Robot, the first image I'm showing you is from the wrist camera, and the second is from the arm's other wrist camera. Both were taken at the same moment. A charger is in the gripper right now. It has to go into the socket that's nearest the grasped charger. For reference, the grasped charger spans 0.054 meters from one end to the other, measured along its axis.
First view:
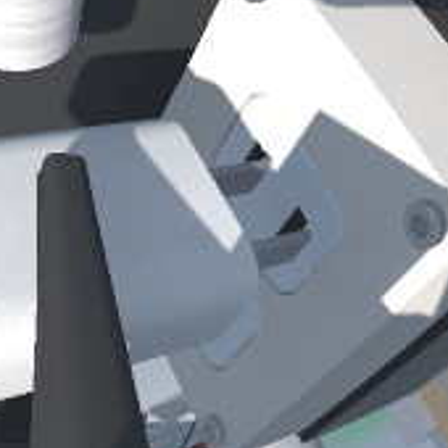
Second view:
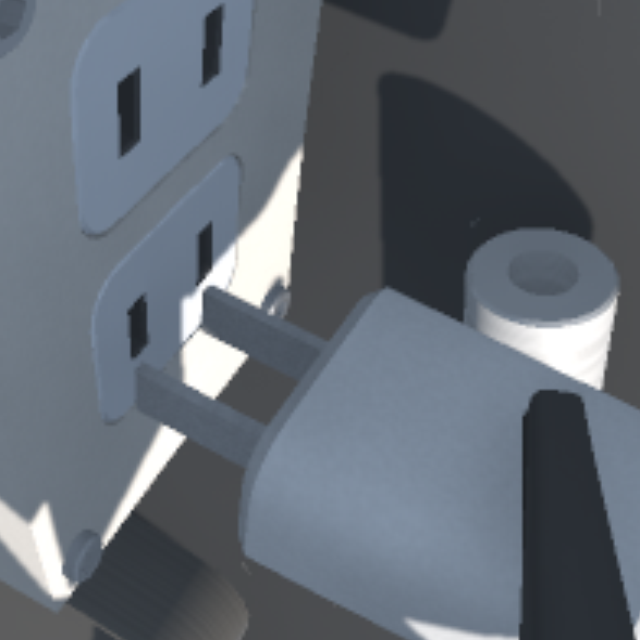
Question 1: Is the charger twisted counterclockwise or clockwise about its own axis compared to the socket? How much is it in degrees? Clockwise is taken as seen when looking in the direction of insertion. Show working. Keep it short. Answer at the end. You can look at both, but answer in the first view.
Across its leading end, its midline runs from (257, 172) to (304, 248)
Matched to the socket, that would run from (257, 172) to (304, 248)
So it's rolled about 0°
So: 0°

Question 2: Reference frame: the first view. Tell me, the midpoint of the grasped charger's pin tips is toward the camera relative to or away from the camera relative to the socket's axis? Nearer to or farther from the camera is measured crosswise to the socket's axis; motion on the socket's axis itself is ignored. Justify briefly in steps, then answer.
The first view: leading end at (280, 209), socket at (271, 195)
The second view: leading end at (171, 344), socket at (172, 289)
Let g be the gap along the axis, d the offset away from the first view's camera, and s the offset downward in the first view
s ≈ 2.4 mm
In the first view it looks -0.9 mm out along the axis: 0.78 g + 0.63 d - 0.01 s = -0.9
In the second view it looks 5.3 mm across the axis (down is positive): -0.92 d + 0.39 s = 5.3
Solving: g = 2.7 mm, d = -4.7 mm
So: toward

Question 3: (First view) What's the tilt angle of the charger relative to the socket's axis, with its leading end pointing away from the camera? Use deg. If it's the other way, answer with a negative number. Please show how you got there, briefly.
Leading end at (280, 209)
30 mm back along its center line: (107, 245)
If it were straight, that would be at (103, 250)
The difference has a component of 4.8 px toward the camera
At about 3.53 px/mm, that's 4.8 / 3.53 = 1.4 mm
Its rear end leans asin(1.4 / 30) = 3° that way, so its leading end points away from the camera
So: 3
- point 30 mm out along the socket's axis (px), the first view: (101, 232)
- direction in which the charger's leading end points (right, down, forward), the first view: [0.90, -0.12, 0.43]
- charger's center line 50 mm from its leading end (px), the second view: (609, 563)
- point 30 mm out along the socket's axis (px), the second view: (429, 406)
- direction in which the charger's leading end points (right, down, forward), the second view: [-0.90, -0.44, 0.04]
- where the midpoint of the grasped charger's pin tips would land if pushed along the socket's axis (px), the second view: (150, 334)
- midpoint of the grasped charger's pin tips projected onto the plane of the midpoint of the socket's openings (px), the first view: (293, 206)
